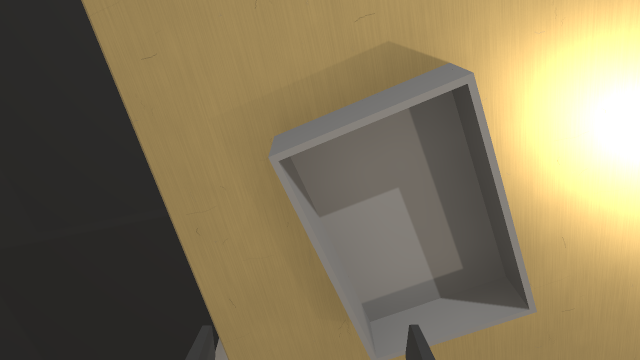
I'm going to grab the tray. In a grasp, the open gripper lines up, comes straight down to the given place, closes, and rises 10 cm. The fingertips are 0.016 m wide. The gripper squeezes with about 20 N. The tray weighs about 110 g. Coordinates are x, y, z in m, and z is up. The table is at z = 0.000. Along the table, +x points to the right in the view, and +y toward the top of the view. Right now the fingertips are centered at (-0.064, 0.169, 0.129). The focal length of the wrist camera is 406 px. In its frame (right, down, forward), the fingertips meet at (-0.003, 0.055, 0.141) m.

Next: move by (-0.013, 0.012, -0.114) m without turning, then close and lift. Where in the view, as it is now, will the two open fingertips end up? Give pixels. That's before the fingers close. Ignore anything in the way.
(232, 178) and (345, 179)

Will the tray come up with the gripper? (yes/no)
yes
